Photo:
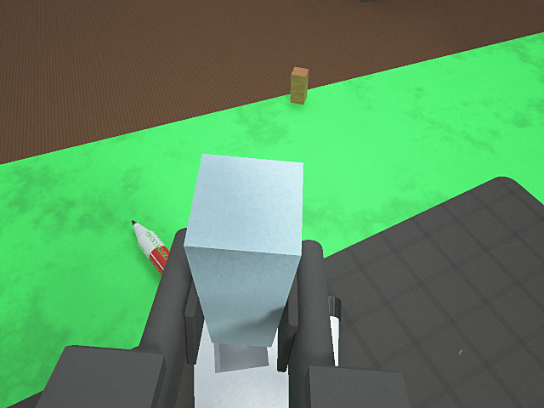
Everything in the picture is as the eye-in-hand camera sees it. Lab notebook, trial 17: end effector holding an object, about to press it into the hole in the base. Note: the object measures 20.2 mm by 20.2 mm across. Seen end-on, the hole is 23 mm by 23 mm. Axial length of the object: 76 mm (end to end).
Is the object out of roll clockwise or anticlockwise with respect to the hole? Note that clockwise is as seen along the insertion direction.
clockwise
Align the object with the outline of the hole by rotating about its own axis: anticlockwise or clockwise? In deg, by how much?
11° anticlockwise
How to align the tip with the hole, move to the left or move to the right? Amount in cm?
0.5 cm left
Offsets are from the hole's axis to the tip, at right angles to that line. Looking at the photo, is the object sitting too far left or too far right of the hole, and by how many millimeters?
Too far right, 5 mm
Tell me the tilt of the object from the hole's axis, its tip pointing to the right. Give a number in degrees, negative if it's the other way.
-4
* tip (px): x=244, y=315
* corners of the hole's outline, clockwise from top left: x=212, y=318, x=263, y=312, x=269, y=365, x=215, y=373
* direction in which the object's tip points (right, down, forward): [-0.08, 0.53, 0.84]
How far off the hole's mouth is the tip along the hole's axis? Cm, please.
Can't tell exactly from nearly end-on: roughly 3.6 to 5.5 cm. A look from the side would settle it.
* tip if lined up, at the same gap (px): x=231, y=314
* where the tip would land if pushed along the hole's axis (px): x=250, y=341
